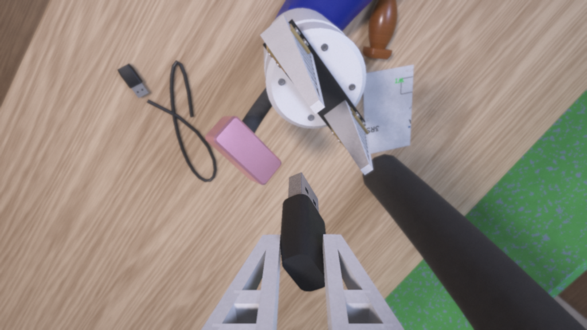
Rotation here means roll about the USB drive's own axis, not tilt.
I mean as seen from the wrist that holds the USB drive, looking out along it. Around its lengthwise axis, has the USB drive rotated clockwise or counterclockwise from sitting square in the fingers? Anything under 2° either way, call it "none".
Counterclockwise

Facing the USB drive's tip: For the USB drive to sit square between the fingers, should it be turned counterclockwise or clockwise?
Counterclockwise

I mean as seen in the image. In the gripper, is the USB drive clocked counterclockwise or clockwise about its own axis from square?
Counterclockwise

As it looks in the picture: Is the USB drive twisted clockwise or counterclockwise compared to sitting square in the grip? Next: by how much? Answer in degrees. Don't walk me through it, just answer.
Counterclockwise, 27°
